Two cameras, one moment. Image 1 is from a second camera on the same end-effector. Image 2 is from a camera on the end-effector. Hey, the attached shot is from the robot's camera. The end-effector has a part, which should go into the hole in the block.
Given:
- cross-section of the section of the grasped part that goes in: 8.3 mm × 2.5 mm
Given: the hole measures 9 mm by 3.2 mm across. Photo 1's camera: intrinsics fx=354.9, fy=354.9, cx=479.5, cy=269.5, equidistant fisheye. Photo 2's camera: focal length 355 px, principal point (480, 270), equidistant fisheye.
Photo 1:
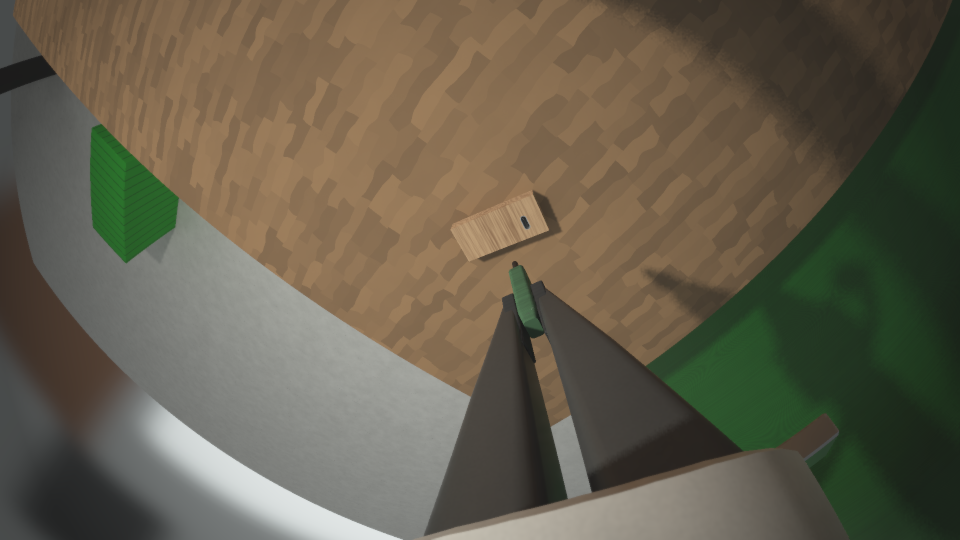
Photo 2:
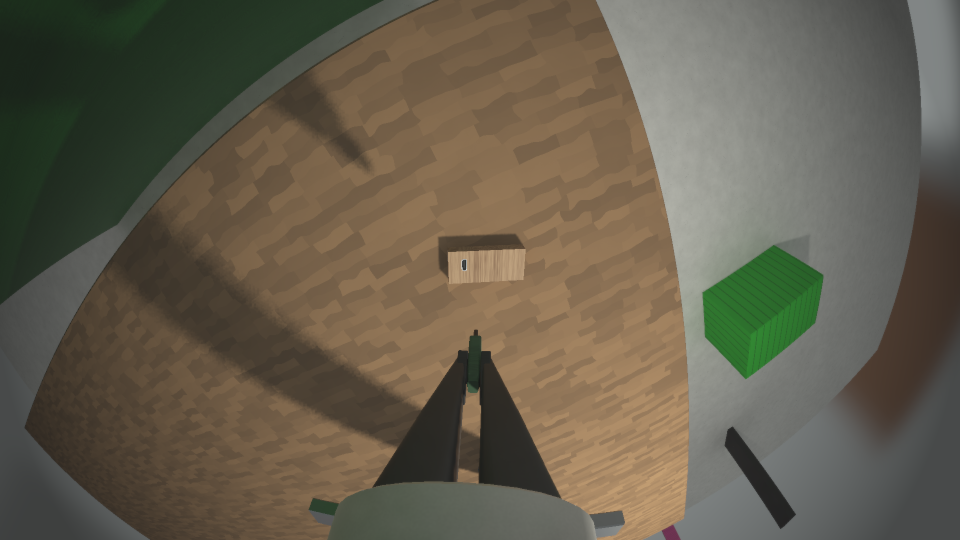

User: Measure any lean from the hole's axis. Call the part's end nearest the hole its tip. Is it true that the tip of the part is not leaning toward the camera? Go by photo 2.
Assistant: Yes

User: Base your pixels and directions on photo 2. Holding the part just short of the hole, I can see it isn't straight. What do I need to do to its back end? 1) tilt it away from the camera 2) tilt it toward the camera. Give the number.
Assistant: 1

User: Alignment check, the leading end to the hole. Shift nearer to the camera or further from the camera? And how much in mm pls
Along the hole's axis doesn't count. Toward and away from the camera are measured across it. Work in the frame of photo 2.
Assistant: Nearer, 10.7 mm

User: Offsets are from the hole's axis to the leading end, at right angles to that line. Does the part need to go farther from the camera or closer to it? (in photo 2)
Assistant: Closer to the camera, by 10.7 mm.

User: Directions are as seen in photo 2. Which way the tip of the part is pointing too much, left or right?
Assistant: It points too much to the right.

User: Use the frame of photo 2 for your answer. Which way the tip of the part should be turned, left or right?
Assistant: It should be turned to the left.
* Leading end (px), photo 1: (517, 268)
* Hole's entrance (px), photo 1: (525, 222)
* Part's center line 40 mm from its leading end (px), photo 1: (533, 324)
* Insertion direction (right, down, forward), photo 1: [0.10, -0.52, 0.85]
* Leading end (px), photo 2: (476, 334)
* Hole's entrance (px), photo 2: (464, 264)
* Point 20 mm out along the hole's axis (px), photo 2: (467, 277)
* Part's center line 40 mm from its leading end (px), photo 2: (473, 383)
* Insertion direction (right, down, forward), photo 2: [-0.13, -0.43, 0.89]
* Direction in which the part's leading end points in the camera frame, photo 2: [0.02, -0.43, 0.90]
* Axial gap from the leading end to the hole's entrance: 71.1 mm
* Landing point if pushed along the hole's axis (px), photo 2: (464, 278)
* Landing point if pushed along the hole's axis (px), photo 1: (518, 207)
